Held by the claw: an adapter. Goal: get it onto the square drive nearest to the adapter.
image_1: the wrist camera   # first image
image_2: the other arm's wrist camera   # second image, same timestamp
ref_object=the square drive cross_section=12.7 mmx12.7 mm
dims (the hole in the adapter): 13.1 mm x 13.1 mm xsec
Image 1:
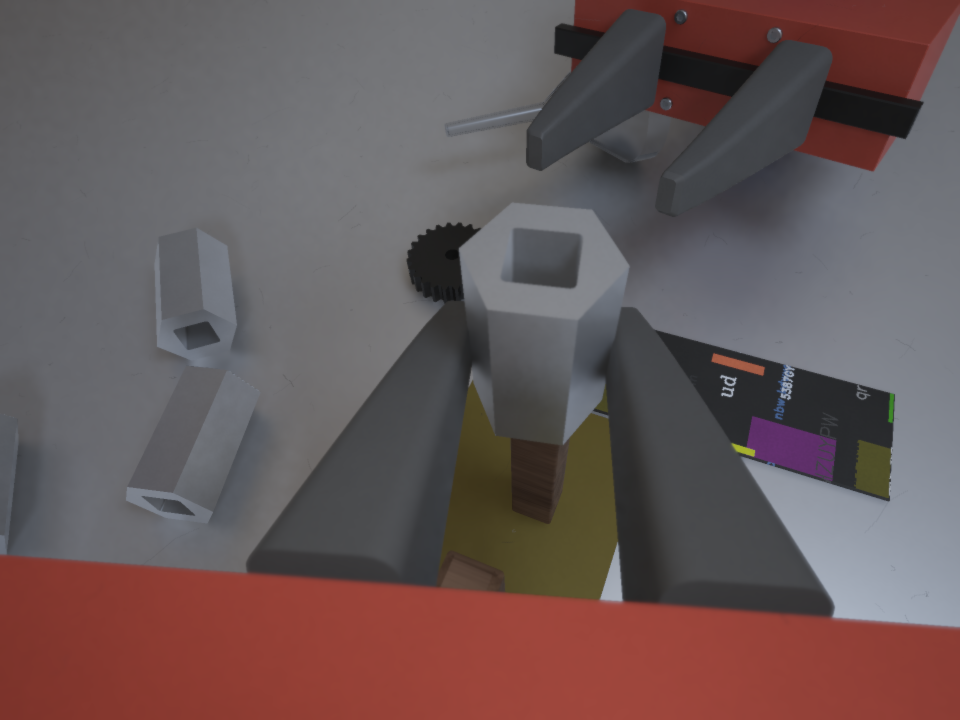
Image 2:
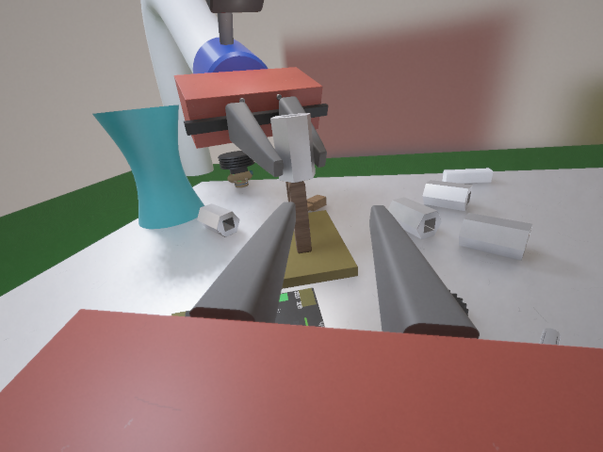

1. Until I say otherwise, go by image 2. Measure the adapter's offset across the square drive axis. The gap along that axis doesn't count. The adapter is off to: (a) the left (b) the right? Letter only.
b
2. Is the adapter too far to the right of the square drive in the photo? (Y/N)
Y
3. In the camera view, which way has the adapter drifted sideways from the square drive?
To the right
